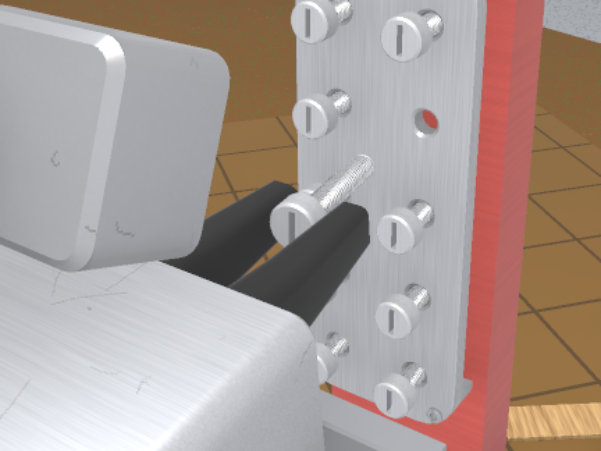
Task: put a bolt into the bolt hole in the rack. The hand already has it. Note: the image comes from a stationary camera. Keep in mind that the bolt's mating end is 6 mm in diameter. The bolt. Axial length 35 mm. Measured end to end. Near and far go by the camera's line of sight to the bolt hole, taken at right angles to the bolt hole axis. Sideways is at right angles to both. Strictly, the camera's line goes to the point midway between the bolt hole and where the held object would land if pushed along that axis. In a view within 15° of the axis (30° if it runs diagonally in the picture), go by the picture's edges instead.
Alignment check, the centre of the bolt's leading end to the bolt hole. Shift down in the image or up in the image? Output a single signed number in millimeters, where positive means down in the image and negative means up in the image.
-0.2
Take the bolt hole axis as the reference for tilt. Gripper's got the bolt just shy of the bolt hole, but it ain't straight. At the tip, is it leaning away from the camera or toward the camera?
Away
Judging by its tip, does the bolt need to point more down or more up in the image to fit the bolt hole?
down
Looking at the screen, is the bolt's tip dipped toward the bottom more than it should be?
No
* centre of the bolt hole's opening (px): (424, 123)
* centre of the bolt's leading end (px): (363, 165)
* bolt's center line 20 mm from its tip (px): (325, 199)
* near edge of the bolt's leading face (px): (372, 159)
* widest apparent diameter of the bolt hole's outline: 26 px
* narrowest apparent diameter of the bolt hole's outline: 22 px
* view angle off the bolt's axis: 34°
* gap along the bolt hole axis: 30.8 mm
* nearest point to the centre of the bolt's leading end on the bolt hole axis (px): (363, 165)
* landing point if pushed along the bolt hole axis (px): (425, 123)
